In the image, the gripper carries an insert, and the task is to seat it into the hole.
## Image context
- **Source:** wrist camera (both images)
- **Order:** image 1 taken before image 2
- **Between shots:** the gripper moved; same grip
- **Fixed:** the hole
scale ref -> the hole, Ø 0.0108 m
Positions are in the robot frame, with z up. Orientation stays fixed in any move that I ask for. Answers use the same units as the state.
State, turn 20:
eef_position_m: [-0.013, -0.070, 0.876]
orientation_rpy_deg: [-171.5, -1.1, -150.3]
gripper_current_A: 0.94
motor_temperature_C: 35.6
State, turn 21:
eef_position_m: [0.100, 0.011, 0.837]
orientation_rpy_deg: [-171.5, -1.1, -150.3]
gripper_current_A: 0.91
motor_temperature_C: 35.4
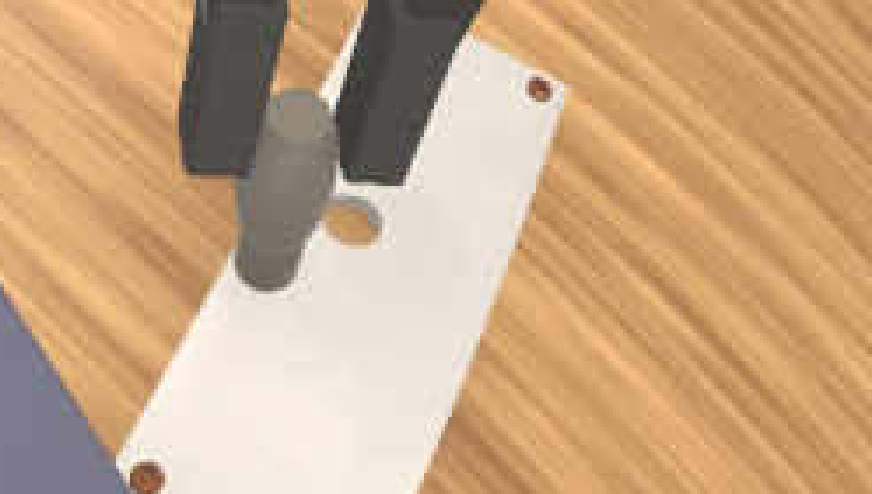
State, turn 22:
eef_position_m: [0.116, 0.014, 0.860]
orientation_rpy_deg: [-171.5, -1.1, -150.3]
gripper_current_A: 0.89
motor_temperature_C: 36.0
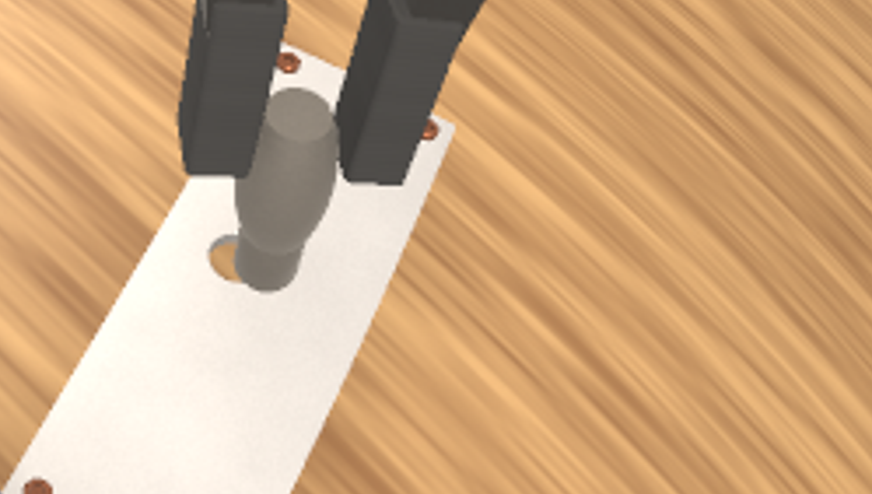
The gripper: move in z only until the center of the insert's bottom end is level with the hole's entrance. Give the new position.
[0.116, 0.014, 0.836]

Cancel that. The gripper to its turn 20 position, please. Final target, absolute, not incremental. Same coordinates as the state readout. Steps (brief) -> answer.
Now at [0.116, 0.014, 0.860]
Move by [-0.129, -0.084, 0.016]
x: 0.116 - 0.129 = -0.013
y: 0.014 - 0.084 = -0.070
z: 0.860 + 0.016 = 0.876
Answer: [-0.013, -0.070, 0.876]

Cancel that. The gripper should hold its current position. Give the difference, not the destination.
[0.000, 0.000, 0.000]
